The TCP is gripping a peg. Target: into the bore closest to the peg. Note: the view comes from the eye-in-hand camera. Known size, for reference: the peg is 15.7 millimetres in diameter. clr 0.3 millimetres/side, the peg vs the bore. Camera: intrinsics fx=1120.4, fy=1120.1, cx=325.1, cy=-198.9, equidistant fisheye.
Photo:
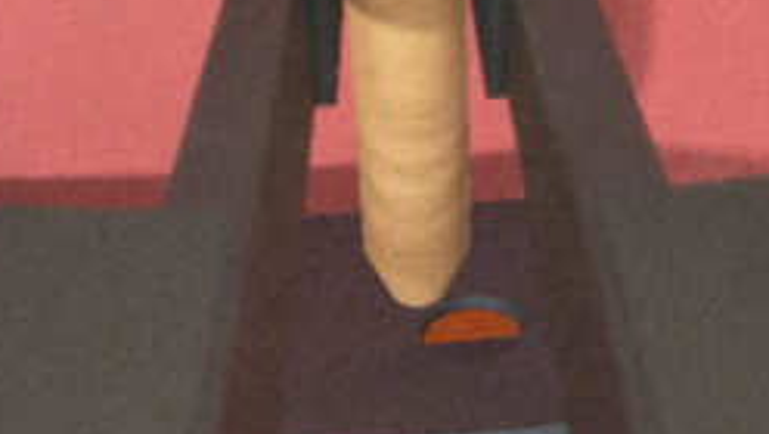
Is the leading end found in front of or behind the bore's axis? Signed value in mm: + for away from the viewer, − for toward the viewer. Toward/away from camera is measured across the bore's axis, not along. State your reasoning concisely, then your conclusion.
Leading end at (418, 289), bore at (472, 328)
Gap along the axis ≈ 11.3 mm
Pushed straight in, it lands at (423, 341)
Its miss has a component of 8.7 px toward the viewer
Scale that way ≈ 4.17 px/mm
Offset = 8.7 / 4.17 = 2.1 mm
Final answer: -2.1
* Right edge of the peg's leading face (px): (445, 288)
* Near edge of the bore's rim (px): (475, 363)
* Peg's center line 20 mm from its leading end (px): (414, 185)
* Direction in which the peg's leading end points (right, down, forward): [0.07, 0.96, 0.27]
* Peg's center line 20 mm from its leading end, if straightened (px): (410, 186)
